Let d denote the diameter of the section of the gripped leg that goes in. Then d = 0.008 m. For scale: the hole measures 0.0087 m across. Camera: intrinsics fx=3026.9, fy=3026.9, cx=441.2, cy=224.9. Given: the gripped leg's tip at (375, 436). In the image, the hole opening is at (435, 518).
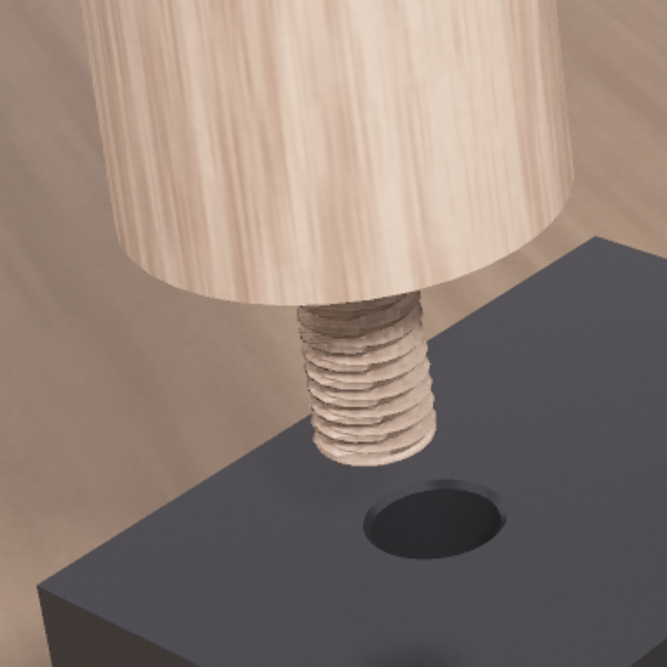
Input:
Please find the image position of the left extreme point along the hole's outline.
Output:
(370, 526)

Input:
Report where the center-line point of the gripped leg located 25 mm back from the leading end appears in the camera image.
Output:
(329, 79)

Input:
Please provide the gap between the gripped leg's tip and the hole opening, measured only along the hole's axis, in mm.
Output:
9.8 mm

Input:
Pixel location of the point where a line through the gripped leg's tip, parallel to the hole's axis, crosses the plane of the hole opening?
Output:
(392, 564)

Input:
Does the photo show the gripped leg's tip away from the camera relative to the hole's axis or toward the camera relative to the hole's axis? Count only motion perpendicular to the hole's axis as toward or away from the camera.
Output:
Toward

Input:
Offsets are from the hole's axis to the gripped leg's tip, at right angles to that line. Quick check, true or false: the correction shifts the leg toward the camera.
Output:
False
